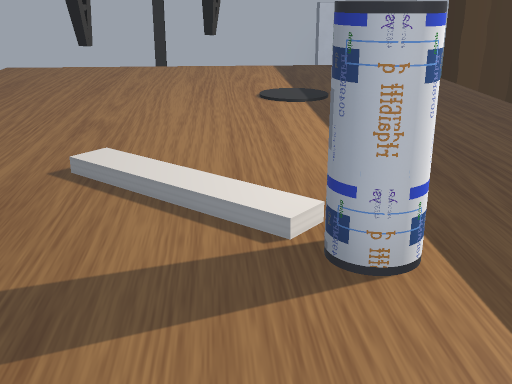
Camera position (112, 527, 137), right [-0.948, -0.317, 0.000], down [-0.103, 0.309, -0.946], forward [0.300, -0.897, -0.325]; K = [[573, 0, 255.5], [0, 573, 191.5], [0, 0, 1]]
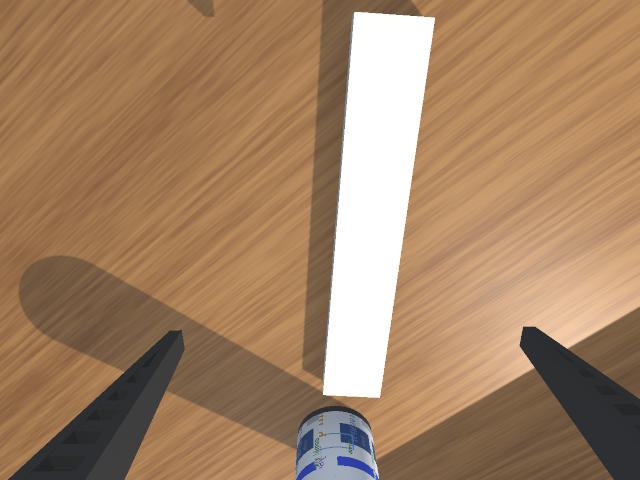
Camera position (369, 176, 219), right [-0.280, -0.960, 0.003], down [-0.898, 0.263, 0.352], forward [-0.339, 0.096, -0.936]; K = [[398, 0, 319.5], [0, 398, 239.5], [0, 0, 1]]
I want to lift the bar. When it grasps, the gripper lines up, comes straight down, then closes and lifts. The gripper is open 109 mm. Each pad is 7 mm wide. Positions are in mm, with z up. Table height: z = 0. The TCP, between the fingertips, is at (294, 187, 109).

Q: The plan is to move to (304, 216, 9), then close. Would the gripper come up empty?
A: Yes.

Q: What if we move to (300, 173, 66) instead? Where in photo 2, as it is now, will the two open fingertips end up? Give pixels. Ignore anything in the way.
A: (240, 260) and (503, 257)

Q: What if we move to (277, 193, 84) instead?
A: (206, 342) and (479, 339)

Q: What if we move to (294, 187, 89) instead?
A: (200, 306) and (494, 303)

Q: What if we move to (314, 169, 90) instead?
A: (225, 249) and (540, 245)

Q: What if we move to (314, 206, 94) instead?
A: (124, 279) and (438, 275)

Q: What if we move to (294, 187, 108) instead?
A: (184, 337) and (518, 333)

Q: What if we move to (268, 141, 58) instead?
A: (335, 296) and (575, 294)
